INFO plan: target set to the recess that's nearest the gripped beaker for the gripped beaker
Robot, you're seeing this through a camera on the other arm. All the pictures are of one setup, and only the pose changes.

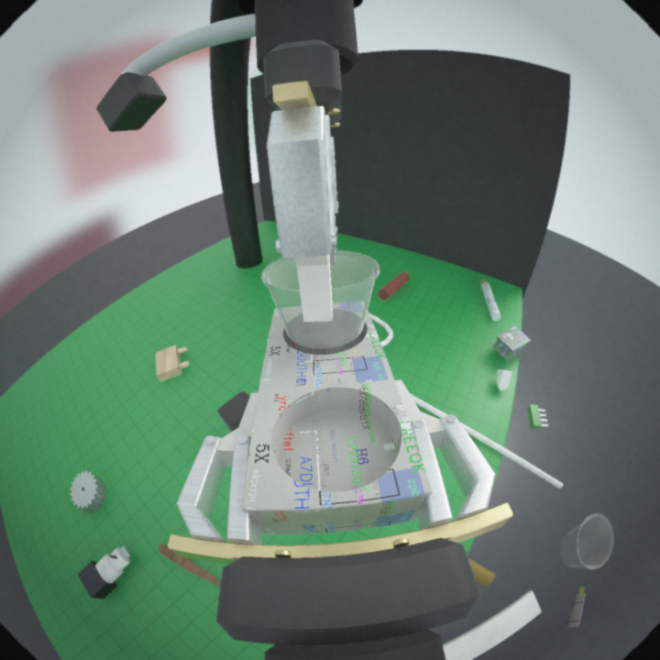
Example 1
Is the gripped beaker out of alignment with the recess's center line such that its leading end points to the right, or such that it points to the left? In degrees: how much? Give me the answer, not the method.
0°

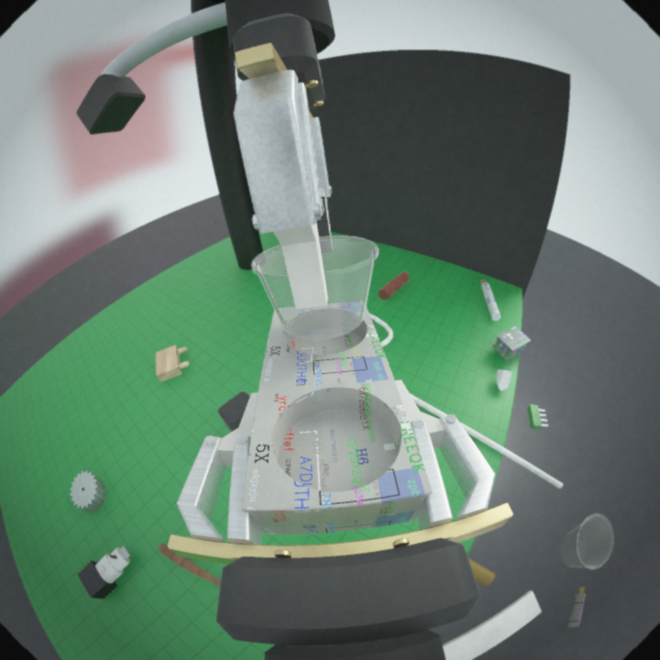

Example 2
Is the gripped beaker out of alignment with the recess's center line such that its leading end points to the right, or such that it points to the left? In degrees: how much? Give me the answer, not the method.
Right, 3°

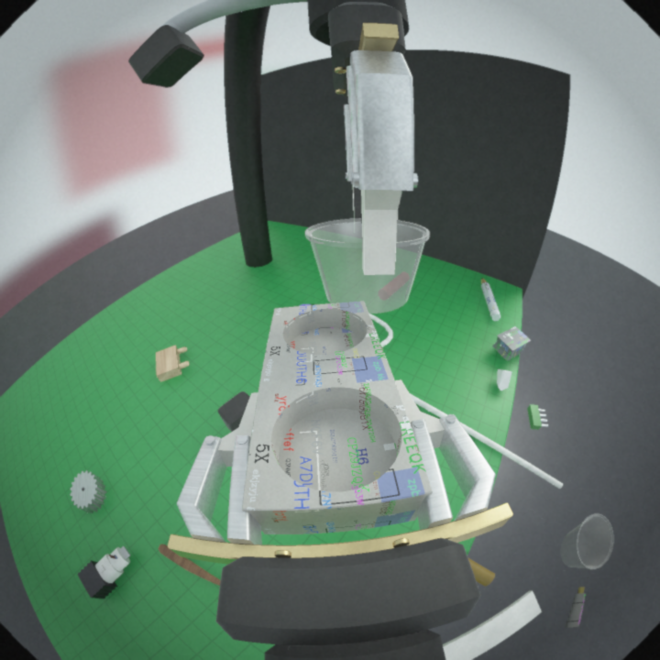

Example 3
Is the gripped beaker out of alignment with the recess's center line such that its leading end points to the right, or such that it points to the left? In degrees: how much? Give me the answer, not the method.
0°

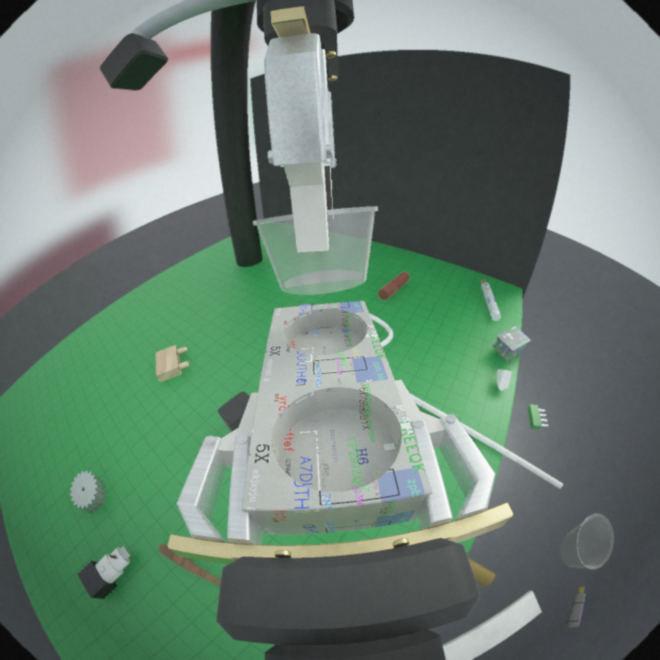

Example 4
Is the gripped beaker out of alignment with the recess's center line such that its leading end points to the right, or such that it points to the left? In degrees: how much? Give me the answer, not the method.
Right, 3°

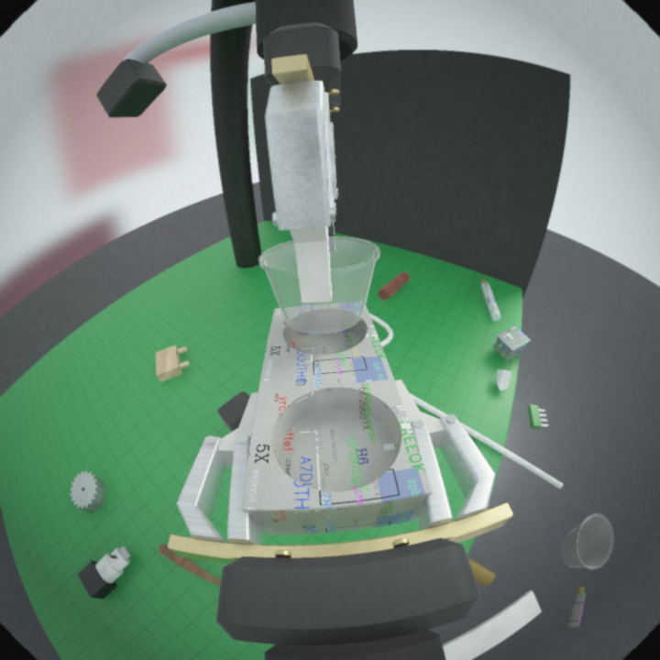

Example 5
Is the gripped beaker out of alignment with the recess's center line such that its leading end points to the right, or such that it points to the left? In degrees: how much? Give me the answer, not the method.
0°

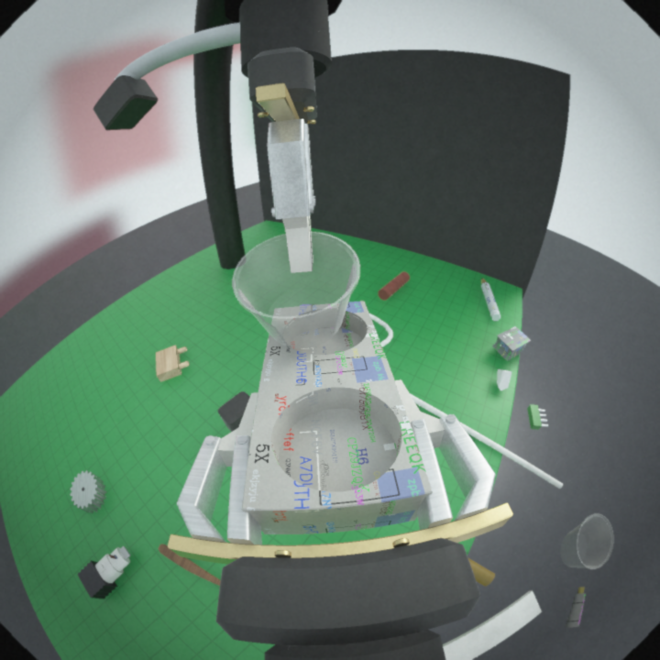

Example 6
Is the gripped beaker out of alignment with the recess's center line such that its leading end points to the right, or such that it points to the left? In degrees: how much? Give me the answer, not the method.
Right, 2°

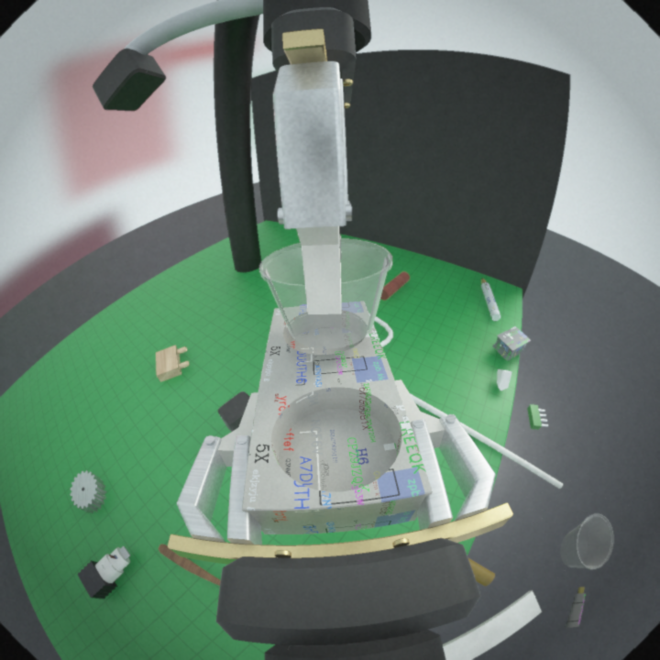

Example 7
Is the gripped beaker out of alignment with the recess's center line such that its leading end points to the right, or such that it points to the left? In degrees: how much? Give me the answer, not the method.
Right, 1°

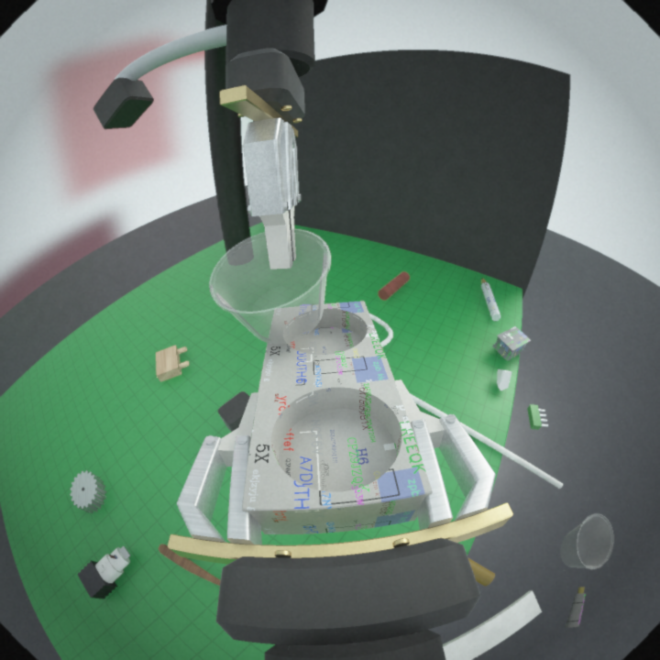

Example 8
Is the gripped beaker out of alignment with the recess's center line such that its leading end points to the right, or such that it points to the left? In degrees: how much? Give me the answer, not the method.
Right, 7°
